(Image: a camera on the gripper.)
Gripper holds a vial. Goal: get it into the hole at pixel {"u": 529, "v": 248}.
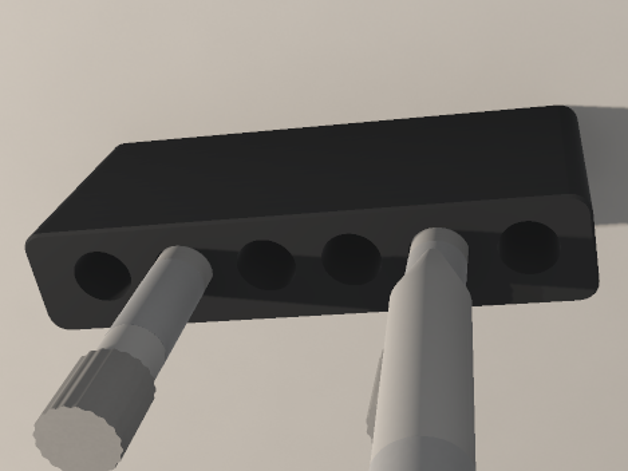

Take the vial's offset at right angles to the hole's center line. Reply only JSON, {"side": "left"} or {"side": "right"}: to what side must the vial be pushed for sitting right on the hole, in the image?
{"side": "right"}
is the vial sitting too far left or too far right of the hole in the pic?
too far left
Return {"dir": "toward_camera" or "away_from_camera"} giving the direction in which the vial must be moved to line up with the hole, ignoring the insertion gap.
{"dir": "away_from_camera"}
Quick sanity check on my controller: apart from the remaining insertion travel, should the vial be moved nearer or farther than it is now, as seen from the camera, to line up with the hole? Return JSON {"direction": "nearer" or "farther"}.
{"direction": "farther"}
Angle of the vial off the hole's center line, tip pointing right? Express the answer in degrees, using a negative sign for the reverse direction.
-4
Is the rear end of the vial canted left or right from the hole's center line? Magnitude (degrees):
right, 4°
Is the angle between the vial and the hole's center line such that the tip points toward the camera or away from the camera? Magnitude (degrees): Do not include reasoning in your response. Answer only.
toward, 1°
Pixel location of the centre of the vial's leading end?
[432, 256]
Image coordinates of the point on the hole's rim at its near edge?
[531, 221]
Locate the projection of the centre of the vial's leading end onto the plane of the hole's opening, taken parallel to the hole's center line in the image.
[448, 155]
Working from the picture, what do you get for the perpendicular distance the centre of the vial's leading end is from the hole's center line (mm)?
29 mm
